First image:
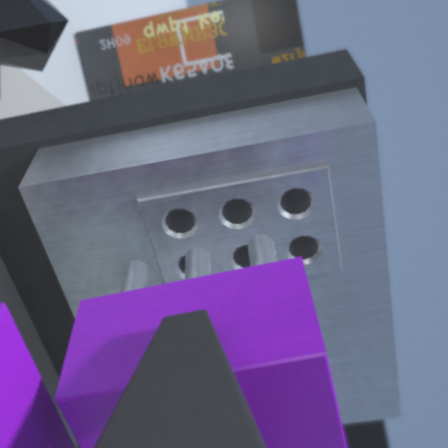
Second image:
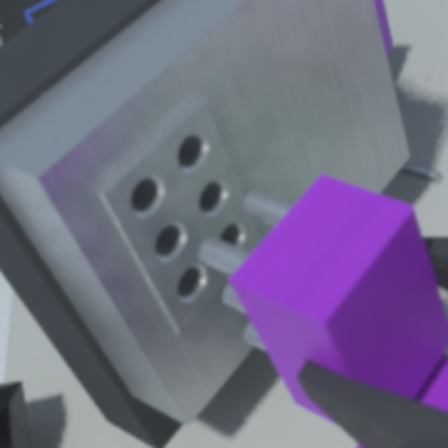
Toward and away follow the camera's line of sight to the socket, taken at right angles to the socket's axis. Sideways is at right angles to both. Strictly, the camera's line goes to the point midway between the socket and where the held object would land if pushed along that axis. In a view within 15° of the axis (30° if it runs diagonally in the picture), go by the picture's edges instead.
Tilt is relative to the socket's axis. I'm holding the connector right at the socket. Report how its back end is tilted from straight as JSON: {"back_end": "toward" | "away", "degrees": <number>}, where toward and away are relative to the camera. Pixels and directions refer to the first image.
{"back_end": "toward", "degrees": 2}

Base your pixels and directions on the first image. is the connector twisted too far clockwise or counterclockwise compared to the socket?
counterclockwise

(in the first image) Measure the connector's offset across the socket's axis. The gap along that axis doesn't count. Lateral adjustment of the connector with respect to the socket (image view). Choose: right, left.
Right

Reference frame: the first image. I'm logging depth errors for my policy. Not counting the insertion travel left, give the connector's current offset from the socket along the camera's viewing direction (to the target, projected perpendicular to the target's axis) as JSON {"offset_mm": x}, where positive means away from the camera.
{"offset_mm": 1.0}

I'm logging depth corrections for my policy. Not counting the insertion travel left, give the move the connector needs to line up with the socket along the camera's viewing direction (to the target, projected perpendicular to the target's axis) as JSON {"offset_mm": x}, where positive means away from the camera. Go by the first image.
{"offset_mm": -1.0}
